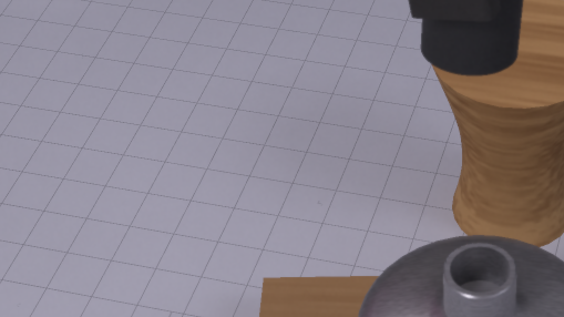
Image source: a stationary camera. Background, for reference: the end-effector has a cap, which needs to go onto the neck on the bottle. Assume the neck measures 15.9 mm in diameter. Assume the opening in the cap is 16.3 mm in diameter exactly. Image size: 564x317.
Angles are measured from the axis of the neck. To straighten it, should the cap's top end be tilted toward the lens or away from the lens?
Toward the lens, 10 degrees.
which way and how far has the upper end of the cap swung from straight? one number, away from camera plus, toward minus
+10°
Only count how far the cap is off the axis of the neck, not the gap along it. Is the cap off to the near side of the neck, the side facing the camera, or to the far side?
far
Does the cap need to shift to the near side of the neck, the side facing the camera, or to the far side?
near
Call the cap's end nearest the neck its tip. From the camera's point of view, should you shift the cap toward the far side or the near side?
The near side
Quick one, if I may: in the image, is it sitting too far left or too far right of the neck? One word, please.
left
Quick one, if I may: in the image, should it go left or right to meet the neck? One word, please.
right
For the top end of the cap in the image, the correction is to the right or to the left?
left
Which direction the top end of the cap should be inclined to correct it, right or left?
It should be inclined to the left.
